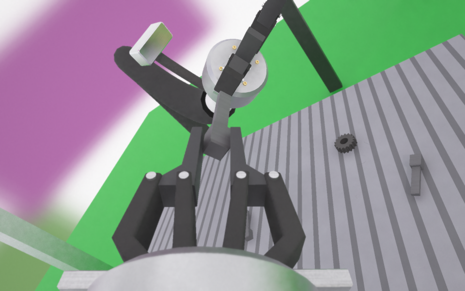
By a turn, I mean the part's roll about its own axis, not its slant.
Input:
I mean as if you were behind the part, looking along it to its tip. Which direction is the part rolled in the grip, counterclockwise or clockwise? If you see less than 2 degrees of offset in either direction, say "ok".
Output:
Clockwise

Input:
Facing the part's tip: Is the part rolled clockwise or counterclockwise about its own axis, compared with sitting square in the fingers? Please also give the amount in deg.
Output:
29 degrees counterclockwise

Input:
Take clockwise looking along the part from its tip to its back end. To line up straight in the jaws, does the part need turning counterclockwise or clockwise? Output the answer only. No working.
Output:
Clockwise
